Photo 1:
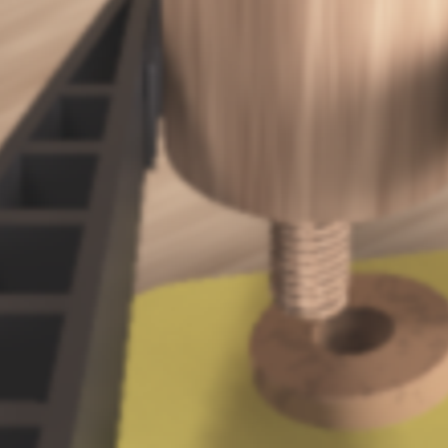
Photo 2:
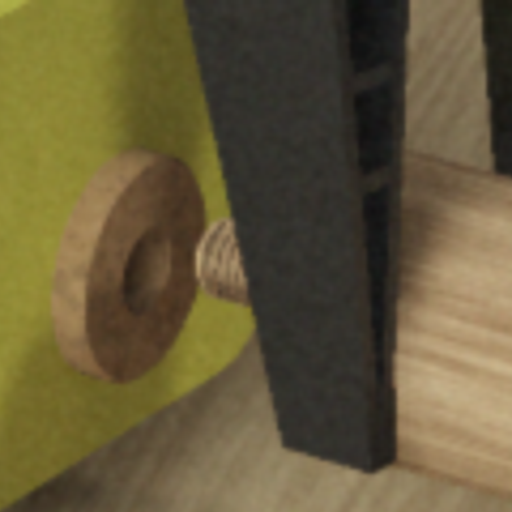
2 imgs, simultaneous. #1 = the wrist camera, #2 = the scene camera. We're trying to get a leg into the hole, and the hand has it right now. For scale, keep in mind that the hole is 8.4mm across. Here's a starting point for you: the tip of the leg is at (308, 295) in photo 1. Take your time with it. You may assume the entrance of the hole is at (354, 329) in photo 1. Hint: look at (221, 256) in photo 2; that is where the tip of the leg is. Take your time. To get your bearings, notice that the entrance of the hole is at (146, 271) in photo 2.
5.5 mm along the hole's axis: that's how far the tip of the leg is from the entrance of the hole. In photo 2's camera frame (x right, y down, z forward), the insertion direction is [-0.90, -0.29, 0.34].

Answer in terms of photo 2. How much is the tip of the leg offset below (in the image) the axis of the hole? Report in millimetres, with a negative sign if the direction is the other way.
-3
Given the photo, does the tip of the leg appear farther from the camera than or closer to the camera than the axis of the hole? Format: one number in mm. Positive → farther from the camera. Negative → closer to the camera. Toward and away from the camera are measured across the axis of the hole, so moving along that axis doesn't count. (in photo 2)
3
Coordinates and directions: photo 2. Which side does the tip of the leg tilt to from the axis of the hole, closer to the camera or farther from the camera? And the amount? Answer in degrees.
Farther, 9 deg
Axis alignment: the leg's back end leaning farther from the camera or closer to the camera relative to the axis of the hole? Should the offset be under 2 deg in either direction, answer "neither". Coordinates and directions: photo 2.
Closer
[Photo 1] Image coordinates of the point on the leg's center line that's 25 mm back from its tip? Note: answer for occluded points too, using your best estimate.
(312, 71)
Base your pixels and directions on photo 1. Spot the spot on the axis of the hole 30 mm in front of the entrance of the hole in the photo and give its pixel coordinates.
(316, 58)
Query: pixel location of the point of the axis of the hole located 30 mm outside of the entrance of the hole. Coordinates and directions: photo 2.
(424, 351)
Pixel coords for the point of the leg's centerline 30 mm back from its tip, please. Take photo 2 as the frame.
(473, 329)
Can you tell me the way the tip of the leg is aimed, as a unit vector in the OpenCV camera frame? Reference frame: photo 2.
[-0.83, -0.28, 0.48]
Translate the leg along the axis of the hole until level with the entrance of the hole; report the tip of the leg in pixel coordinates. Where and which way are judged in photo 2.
(170, 242)
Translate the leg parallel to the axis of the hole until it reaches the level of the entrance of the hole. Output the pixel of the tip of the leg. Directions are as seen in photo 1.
(315, 343)
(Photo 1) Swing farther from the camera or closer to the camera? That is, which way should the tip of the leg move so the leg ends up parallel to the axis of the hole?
Closer
